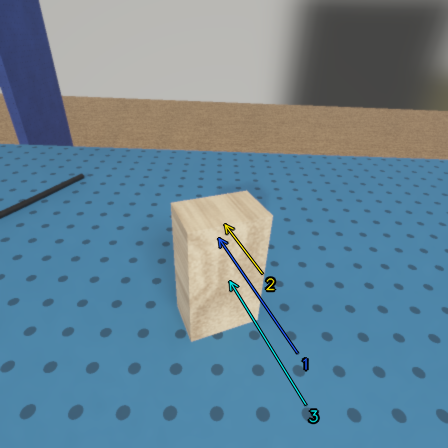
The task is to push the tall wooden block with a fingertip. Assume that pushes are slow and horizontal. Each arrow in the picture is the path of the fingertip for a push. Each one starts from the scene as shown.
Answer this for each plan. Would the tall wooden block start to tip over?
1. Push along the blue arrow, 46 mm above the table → Yes.
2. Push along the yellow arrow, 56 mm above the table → Yes.
